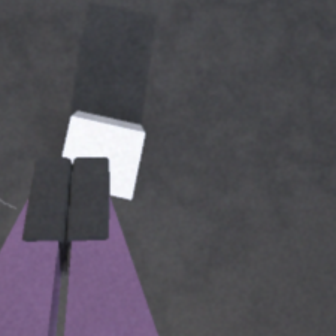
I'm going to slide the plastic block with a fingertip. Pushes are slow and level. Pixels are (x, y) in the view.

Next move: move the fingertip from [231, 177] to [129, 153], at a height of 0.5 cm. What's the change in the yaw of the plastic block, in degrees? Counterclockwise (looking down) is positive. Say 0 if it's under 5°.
0
